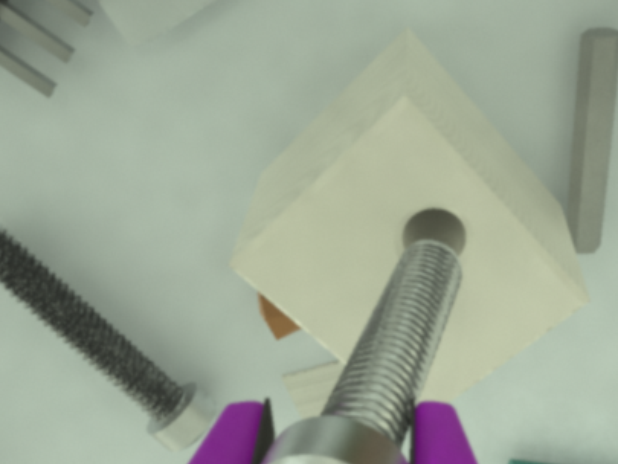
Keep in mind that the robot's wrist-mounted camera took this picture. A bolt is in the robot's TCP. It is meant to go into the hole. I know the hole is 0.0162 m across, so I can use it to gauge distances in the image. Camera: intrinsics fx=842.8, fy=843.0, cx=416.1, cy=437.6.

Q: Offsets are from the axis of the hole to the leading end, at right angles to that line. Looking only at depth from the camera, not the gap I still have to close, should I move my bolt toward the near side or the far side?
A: Toward the near side.
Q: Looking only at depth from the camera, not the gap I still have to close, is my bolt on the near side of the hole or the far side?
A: It's on the far side.
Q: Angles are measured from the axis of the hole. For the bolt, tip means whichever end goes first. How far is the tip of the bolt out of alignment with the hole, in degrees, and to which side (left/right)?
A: 11 degrees, right
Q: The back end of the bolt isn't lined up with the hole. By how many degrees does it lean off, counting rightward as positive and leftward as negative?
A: -11°
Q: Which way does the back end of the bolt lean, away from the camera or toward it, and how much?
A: Toward the camera, 4 degrees.
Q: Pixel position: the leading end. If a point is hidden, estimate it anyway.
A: [431, 269]
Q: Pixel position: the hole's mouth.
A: [434, 241]
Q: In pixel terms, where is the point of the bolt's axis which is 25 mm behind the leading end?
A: [410, 317]
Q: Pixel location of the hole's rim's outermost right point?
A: [466, 240]
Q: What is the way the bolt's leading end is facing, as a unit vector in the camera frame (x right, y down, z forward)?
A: [0.20, -0.58, 0.79]
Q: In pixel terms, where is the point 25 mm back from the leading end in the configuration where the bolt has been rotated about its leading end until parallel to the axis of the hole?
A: [432, 324]
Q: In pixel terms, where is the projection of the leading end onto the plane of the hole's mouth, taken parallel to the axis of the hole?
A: [430, 247]
